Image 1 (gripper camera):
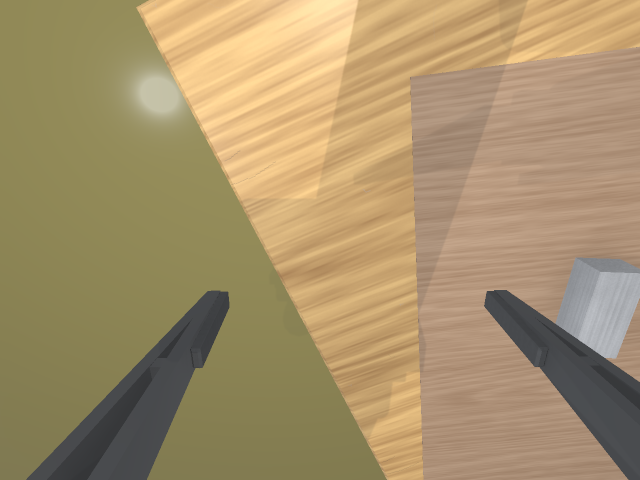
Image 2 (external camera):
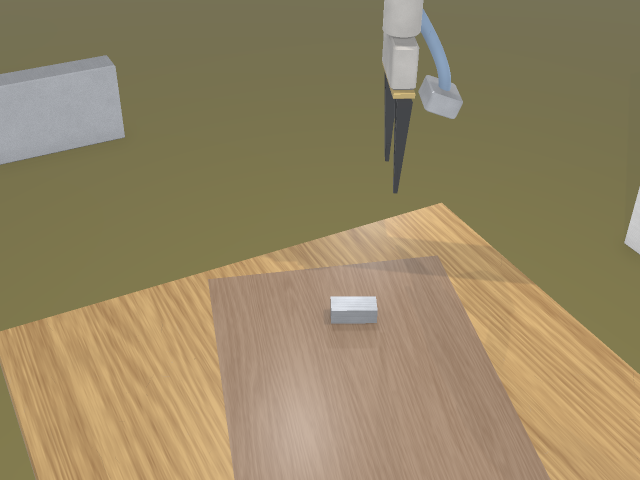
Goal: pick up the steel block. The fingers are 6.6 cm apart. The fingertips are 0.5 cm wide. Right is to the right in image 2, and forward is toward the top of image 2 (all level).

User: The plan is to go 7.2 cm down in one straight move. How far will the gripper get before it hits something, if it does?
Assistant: All the way
